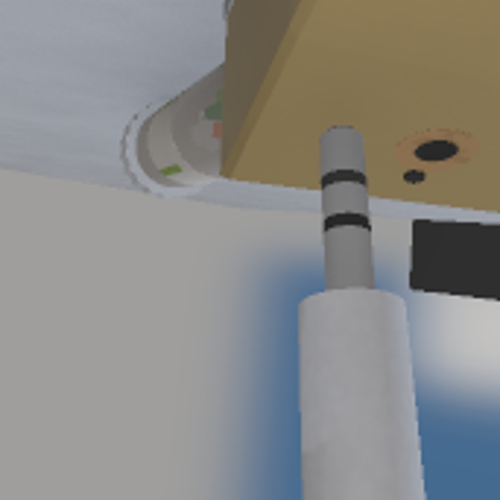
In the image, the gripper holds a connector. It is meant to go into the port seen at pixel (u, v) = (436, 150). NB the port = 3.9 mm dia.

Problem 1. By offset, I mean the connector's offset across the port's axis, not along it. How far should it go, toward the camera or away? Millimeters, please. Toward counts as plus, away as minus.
-9 mm
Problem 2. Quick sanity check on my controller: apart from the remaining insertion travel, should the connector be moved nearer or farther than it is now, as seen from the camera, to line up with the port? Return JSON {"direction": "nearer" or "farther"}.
{"direction": "farther"}
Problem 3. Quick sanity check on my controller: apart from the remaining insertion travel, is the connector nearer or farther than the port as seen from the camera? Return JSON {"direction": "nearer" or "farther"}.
{"direction": "nearer"}
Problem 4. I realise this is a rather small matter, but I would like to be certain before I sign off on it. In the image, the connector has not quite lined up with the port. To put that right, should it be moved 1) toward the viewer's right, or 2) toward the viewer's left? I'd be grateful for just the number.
1
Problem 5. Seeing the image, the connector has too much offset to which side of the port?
The left
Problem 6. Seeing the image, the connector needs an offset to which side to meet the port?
The right
